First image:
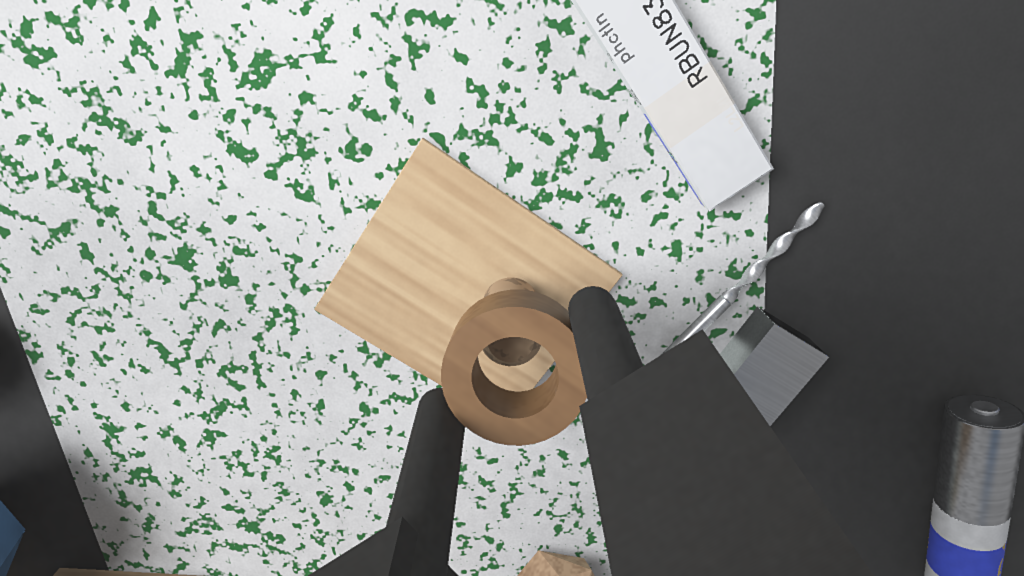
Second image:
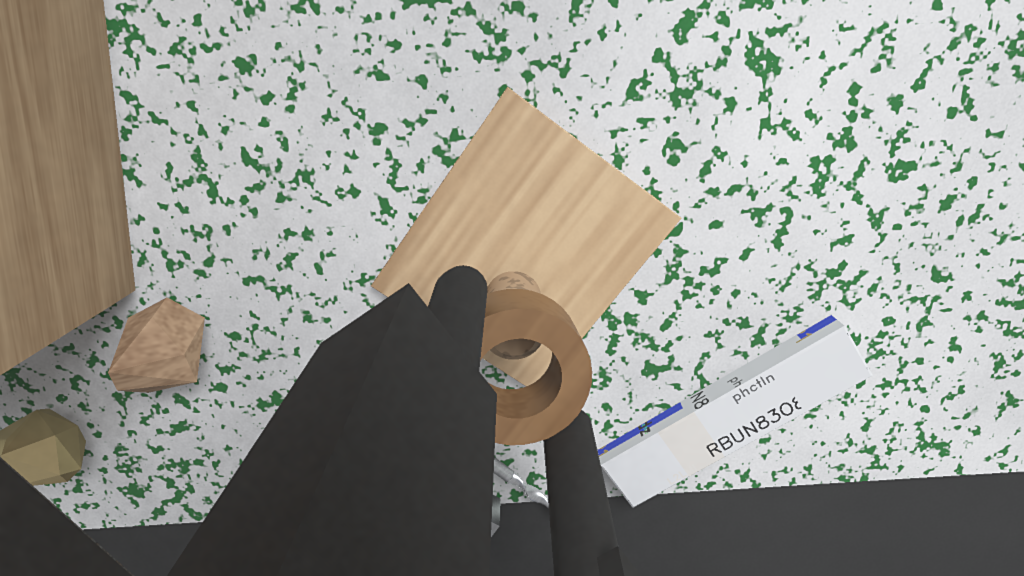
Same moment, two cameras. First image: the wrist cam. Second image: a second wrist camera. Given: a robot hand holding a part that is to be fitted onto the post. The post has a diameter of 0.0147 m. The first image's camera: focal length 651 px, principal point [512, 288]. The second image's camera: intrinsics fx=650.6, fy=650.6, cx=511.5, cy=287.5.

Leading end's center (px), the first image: [517, 354]
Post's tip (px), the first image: [510, 341]
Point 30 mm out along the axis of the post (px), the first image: [510, 408]
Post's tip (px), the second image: [513, 334]
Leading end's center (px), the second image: [512, 353]
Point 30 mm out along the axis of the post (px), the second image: [513, 400]
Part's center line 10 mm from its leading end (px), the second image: [517, 372]
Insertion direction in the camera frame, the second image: [0.00, -0.34, 0.94]
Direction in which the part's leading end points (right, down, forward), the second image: [-0.09, -0.29, 0.95]
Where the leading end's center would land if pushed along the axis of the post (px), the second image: [512, 340]
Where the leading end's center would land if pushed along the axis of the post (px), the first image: [517, 342]
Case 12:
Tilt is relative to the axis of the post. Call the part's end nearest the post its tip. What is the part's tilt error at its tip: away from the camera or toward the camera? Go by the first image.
The tip is off by 5.1° away from the camera.
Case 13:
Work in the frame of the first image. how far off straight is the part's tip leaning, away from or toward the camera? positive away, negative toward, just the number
+5.1°
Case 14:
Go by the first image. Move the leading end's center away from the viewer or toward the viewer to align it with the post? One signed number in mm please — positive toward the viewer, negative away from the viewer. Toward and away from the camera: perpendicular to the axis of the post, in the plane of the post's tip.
0.2
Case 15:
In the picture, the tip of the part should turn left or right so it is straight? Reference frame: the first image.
left
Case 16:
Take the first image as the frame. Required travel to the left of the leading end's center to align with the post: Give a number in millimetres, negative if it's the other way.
1.5
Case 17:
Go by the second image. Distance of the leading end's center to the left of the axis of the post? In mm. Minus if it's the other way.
0.2
